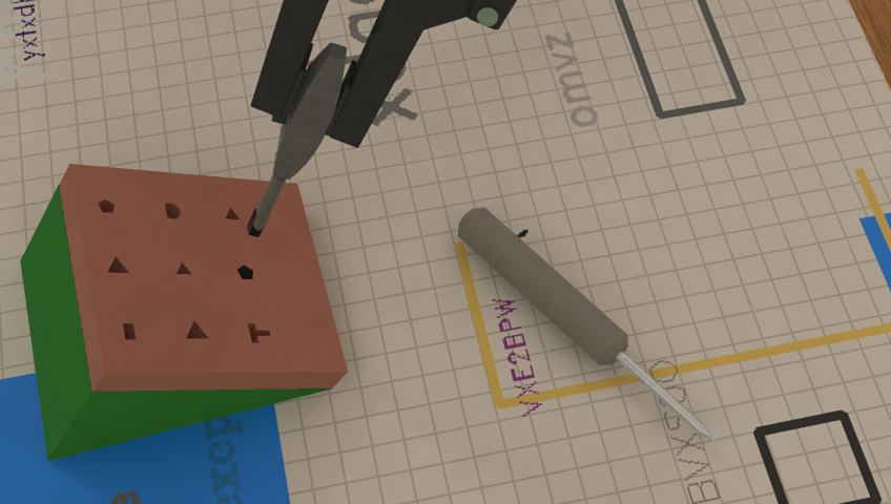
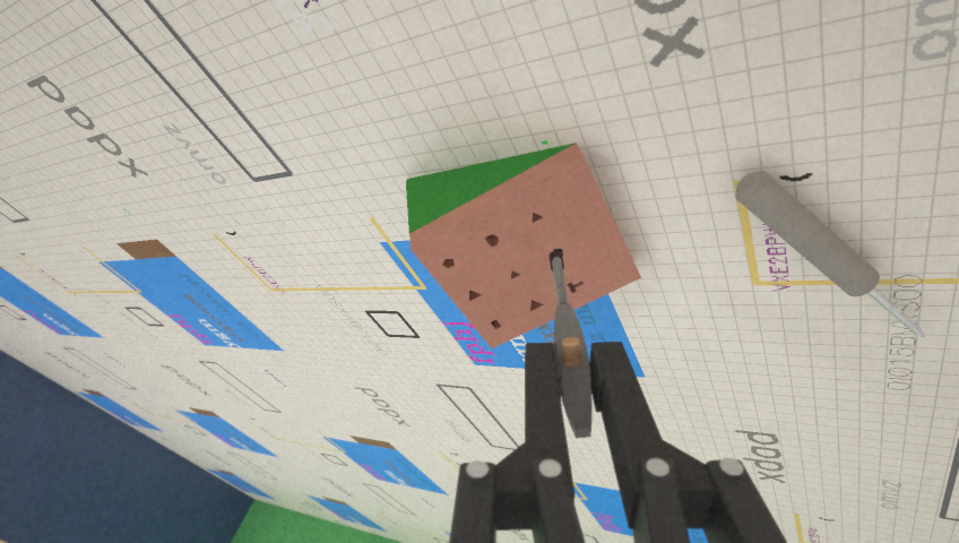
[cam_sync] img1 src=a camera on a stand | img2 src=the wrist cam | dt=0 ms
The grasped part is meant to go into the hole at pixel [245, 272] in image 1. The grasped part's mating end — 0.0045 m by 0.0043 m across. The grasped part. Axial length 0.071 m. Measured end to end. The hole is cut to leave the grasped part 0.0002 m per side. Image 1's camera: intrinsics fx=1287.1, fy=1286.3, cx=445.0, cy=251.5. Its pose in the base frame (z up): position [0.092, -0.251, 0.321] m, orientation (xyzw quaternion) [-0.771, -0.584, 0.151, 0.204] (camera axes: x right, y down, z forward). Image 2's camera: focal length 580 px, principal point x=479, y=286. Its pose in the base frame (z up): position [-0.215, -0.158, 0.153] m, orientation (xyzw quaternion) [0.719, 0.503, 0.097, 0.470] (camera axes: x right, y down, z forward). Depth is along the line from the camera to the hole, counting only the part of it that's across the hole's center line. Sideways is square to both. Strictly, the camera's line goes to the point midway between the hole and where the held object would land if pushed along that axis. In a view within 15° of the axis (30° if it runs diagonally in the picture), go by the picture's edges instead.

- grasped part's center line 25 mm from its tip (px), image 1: x=280, y=174

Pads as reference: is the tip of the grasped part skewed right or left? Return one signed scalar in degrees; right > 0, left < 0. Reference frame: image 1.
-0.5
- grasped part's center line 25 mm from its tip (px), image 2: x=563, y=306
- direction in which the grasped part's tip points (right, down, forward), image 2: [0.00, -0.69, 0.73]
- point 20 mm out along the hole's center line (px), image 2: x=570, y=288

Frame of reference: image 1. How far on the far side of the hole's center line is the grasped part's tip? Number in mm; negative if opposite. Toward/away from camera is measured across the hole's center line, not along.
5.8

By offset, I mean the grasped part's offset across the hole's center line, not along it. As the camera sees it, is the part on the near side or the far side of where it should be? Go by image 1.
the far side
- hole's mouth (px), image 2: x=557, y=253

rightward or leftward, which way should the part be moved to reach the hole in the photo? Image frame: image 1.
rightward

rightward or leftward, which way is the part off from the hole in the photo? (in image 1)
leftward
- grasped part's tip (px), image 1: x=254, y=230

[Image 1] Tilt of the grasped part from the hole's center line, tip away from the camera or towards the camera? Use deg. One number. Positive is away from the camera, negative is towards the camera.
4.6
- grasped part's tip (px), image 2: x=555, y=254
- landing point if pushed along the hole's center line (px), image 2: x=549, y=239
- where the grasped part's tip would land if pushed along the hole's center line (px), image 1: x=241, y=249

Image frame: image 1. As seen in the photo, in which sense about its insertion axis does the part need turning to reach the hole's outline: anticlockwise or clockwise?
anticlockwise

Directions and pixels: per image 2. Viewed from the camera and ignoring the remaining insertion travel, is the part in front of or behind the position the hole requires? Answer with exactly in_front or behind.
in_front

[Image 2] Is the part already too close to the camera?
Yes
